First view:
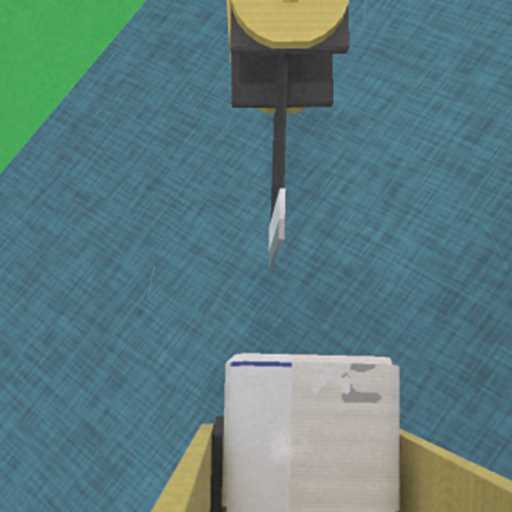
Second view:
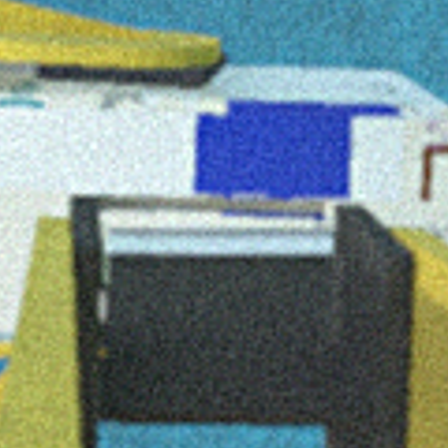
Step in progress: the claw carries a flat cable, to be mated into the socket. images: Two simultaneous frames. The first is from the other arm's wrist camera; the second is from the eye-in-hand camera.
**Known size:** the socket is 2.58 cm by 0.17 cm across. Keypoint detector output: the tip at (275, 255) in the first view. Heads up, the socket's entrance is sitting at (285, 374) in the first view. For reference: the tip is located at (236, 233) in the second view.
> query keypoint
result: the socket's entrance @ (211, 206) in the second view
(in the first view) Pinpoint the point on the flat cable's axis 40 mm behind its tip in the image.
(280, 75)
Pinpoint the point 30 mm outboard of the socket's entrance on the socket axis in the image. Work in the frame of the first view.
(287, 235)
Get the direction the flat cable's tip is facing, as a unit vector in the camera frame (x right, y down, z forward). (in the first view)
[-0.03, 1.00, -0.07]
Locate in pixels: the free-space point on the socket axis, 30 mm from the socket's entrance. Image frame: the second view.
(238, 268)
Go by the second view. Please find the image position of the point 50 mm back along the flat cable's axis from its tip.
(281, 392)
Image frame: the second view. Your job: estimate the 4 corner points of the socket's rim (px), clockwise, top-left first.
(97, 195), (326, 202), (325, 217), (97, 209)
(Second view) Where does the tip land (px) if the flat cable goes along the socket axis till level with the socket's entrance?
(214, 184)
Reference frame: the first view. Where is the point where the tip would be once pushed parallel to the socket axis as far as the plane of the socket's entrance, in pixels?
(273, 374)
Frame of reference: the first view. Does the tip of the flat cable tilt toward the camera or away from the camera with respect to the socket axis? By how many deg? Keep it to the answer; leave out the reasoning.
away, 2 degrees
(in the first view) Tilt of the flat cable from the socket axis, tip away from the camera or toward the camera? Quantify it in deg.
away, 2 degrees
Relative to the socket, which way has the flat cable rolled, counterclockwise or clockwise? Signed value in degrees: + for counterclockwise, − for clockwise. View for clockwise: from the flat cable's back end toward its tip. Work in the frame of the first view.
2
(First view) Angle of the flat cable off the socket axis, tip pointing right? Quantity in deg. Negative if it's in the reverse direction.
-1
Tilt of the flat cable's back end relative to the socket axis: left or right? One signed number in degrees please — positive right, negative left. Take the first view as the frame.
1
